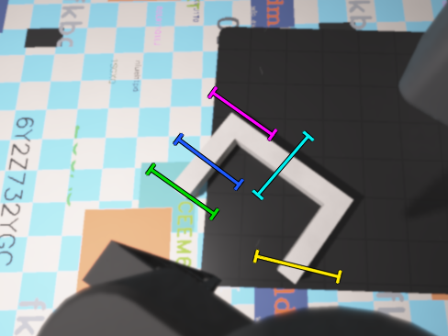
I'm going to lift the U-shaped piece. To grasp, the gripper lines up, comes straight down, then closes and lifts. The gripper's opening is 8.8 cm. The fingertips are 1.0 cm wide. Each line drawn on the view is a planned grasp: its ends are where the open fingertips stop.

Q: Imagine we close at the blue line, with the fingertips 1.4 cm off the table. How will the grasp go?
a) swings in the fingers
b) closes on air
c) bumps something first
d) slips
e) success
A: e
